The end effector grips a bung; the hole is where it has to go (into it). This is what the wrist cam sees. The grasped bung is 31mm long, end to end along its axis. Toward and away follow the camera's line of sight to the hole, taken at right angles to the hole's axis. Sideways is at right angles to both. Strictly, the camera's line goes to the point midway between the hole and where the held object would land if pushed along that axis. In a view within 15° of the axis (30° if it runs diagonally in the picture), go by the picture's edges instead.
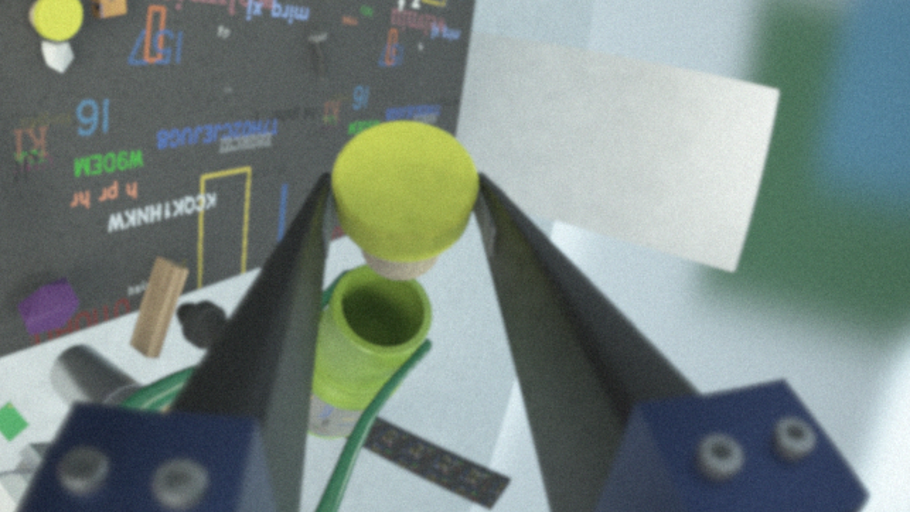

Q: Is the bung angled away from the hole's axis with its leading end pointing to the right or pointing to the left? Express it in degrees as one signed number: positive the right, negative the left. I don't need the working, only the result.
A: 11

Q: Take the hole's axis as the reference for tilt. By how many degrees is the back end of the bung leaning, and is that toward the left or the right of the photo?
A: 11°, toward the left.

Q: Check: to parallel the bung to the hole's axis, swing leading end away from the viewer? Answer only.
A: no

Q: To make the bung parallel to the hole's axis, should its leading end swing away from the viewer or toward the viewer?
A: toward

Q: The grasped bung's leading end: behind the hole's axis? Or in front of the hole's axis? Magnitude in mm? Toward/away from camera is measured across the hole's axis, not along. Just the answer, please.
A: behind, 9.9 mm

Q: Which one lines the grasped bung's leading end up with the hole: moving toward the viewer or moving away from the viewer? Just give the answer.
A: toward

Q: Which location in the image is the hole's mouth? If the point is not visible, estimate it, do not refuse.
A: (383,307)

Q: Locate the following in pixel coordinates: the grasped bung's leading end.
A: (400,243)

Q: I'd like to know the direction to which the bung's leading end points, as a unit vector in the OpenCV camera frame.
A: [-0.02, 0.59, 0.81]

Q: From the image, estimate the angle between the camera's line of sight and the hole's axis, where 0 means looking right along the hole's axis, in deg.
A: 29°

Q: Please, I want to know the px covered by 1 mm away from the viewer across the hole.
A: 3.2

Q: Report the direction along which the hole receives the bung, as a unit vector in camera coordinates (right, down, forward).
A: [-0.26, 0.61, 0.75]

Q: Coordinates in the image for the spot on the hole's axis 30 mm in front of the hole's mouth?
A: (417,252)

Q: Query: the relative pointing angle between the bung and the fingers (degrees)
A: 57°

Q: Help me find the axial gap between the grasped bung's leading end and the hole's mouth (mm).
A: 15.8 mm

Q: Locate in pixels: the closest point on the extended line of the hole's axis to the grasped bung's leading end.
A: (400,280)

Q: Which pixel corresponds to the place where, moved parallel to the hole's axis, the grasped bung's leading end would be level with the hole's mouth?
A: (385,272)
